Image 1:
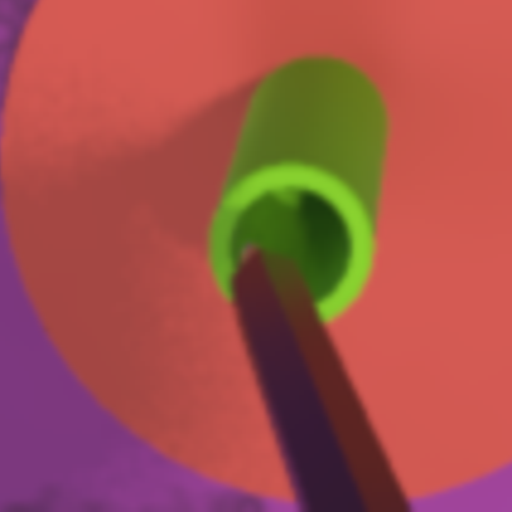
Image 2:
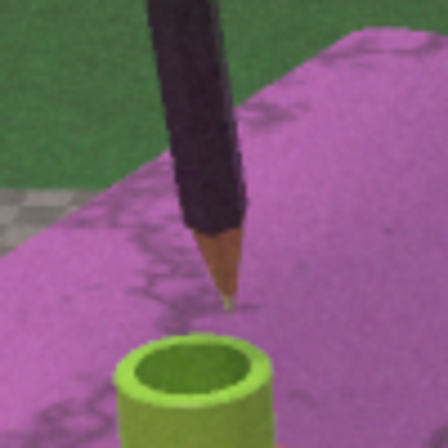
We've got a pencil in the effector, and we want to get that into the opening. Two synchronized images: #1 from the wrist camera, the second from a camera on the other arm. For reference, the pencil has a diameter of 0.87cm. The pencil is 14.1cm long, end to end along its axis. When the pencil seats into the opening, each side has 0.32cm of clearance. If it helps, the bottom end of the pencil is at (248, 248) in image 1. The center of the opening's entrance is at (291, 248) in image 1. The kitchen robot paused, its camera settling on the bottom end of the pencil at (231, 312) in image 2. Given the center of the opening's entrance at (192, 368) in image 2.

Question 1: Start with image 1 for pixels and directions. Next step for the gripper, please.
Tilt the pencil's tail end 10.3° to the left and 12.4° away from the viewer, pivoting on its leading end. Move the pencil 5 mm to the right. Then push it straight in.
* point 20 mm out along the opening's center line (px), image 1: (273, 328)
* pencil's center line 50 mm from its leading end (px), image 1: (305, 391)
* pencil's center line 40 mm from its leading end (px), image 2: (190, 59)
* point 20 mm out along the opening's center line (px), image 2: (183, 225)
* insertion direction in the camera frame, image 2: [0.07, 0.91, 0.42]
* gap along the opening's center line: 7 mm
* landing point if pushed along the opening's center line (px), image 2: (234, 365)
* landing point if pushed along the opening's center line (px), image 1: (256, 221)

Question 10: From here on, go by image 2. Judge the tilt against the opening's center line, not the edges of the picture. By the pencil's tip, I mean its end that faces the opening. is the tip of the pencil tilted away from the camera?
yes
